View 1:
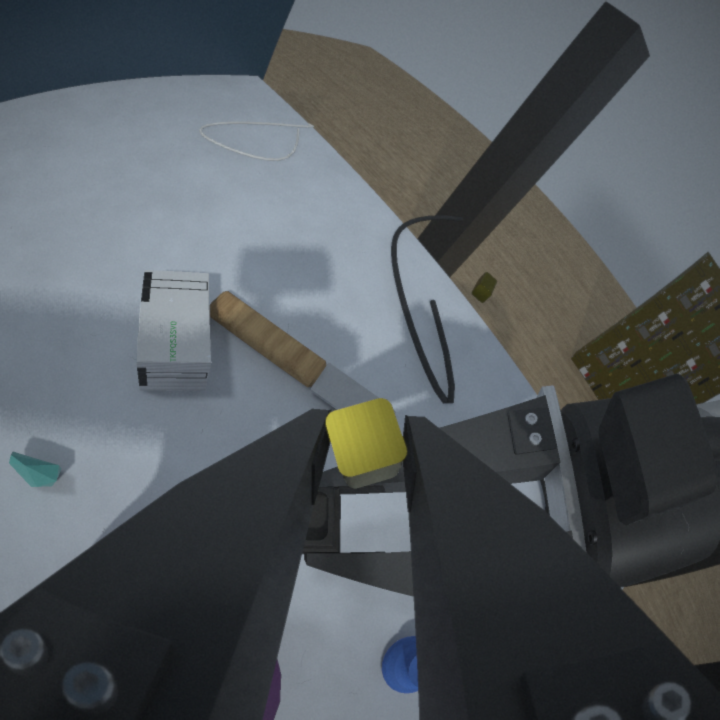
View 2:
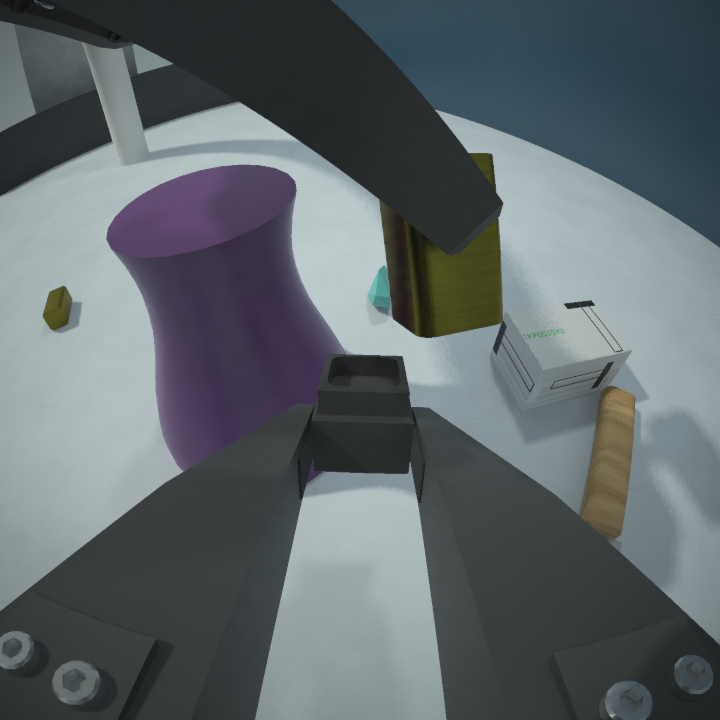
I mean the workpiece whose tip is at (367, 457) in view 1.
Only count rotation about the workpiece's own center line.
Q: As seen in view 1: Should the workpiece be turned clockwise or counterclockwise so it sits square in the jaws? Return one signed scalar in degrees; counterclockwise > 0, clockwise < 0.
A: -21

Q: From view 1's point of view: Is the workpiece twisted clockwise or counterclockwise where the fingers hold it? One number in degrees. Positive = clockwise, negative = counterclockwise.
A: -21

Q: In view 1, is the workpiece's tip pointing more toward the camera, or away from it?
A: away
